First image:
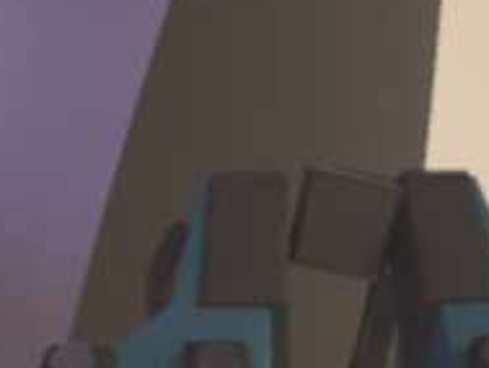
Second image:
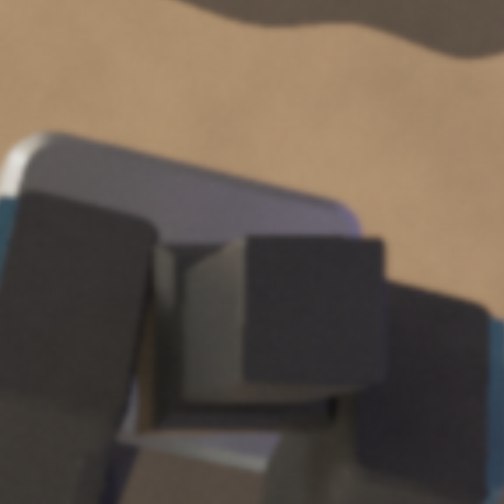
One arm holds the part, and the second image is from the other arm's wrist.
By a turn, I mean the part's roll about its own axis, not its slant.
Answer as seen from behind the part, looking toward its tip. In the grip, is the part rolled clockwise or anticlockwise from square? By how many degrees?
clockwise, 13.3°
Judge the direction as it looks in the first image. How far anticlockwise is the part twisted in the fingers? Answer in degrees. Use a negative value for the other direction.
-13.3
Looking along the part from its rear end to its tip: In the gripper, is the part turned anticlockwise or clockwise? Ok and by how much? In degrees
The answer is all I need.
clockwise, 13.3°
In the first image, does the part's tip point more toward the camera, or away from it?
away
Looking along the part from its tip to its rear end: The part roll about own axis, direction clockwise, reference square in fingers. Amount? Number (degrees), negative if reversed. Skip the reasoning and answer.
-13.3
